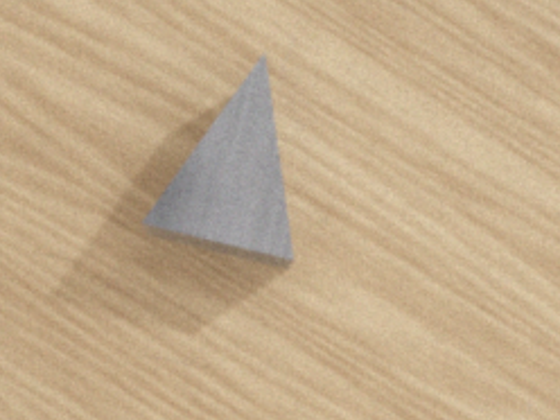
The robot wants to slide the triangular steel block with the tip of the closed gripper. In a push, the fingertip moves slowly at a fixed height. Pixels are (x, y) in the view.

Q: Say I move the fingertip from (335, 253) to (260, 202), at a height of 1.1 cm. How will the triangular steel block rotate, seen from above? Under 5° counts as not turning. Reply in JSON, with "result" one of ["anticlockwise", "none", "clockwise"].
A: {"result": "clockwise"}
